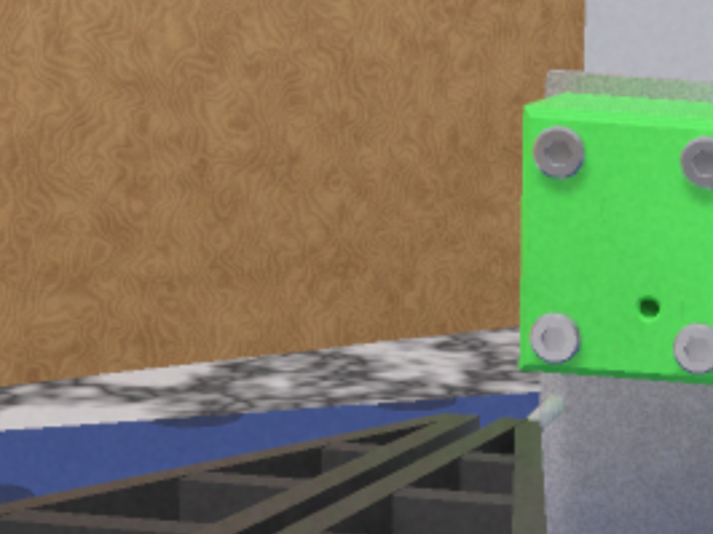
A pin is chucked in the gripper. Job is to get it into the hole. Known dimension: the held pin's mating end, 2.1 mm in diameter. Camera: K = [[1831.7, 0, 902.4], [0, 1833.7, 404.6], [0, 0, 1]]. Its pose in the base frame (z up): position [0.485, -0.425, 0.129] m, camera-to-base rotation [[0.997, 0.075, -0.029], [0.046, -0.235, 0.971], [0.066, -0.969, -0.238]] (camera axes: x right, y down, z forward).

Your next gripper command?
It's lined up and straight, so guide it straight in.
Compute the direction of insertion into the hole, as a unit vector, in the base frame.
[0.00, 1.00, 0.00]
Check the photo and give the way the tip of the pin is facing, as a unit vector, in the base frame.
[0.00, 1.00, 0.00]
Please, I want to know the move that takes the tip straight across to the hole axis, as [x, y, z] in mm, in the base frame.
[0.2, 0.0, 0.2]
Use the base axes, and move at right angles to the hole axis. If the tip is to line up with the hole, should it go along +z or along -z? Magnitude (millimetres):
0 mm
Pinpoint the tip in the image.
[561, 397]
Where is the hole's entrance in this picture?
[648, 309]
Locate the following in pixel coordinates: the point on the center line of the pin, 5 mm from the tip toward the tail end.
[550, 408]
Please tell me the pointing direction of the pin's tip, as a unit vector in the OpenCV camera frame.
[0.05, -0.24, 0.97]
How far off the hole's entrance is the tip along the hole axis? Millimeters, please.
Hard to tell from nearly end-on: about 30 to 55 mm. A look from the side would settle it.
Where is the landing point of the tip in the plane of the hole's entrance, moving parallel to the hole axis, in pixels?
[647, 310]
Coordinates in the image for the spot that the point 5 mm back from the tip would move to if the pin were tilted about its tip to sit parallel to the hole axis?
[550, 408]
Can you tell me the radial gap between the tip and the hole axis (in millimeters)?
0 mm
